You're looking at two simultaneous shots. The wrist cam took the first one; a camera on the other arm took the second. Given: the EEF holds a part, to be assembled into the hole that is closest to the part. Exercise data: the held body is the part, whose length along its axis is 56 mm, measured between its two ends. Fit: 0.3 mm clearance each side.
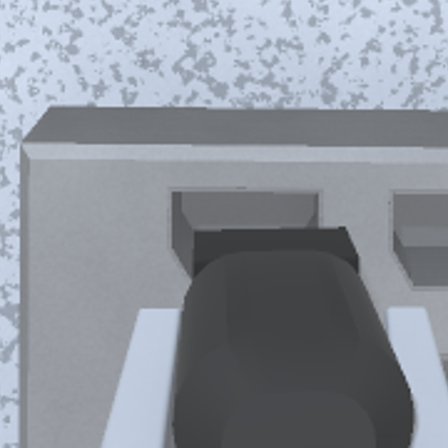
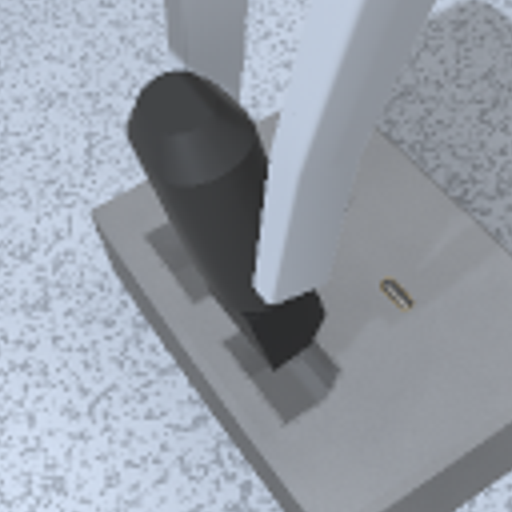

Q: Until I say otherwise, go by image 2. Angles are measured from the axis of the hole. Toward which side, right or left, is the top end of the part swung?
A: left

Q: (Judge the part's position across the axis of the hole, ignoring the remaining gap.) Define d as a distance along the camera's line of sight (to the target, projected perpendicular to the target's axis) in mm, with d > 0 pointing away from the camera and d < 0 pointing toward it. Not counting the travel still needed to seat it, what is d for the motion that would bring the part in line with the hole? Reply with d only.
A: -5

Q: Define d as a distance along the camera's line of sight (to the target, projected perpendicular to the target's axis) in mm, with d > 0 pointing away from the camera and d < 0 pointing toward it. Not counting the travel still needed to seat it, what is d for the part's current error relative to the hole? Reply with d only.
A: 5
